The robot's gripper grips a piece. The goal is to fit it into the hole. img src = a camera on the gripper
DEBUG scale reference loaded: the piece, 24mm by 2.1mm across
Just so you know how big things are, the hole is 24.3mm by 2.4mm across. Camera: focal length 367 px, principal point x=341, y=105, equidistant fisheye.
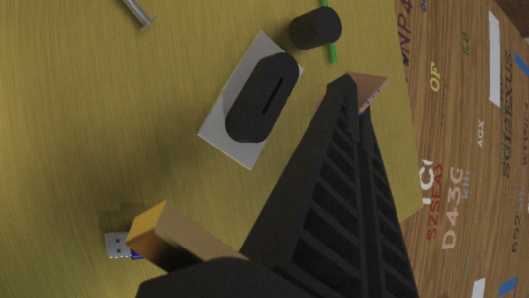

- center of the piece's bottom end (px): x=331, y=90
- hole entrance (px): x=272, y=95
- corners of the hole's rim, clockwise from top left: x=280, y=77, x=283, y=79, x=264, y=115, x=261, y=112
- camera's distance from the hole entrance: 20.4 cm
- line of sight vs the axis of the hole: 35°
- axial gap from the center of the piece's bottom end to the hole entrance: 43.1 mm

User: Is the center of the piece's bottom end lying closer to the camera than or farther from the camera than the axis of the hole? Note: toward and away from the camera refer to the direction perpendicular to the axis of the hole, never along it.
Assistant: farther

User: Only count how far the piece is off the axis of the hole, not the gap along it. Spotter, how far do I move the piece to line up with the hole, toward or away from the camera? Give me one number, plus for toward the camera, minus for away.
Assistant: +3.3 mm

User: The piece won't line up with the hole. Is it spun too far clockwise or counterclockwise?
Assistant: It's spun 8° too far clockwise.

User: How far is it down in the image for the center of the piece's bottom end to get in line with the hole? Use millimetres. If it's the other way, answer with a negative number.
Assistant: -2.0

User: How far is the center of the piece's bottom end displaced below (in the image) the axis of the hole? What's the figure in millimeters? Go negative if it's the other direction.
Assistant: 2.0

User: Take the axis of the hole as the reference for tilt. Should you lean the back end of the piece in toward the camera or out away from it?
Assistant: away

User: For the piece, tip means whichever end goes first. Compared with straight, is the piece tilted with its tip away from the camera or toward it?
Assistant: It's tilted with its tip away from the camera.

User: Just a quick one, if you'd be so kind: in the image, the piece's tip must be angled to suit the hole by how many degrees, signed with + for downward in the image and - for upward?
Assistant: +11°

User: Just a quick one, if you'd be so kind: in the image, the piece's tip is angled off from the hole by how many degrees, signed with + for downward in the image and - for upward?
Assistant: -11°
